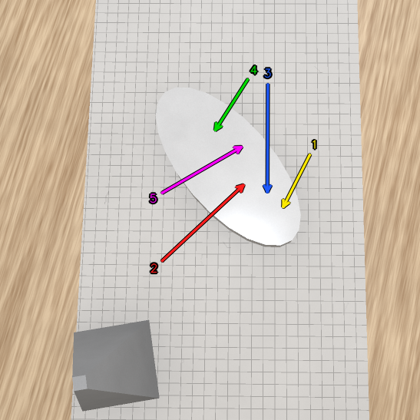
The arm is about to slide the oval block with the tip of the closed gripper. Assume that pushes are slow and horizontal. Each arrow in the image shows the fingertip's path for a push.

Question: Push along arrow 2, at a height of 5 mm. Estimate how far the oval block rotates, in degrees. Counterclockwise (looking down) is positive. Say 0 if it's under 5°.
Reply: 25
